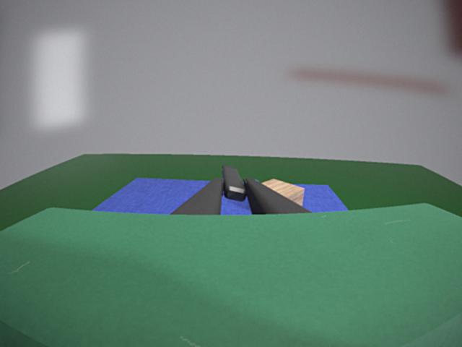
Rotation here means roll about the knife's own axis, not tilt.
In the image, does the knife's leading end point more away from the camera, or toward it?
away
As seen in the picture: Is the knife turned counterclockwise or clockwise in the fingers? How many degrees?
clockwise, 14.0°
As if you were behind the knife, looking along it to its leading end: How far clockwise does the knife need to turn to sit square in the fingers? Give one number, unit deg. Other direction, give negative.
-14.0
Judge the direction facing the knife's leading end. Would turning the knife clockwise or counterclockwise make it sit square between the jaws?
clockwise
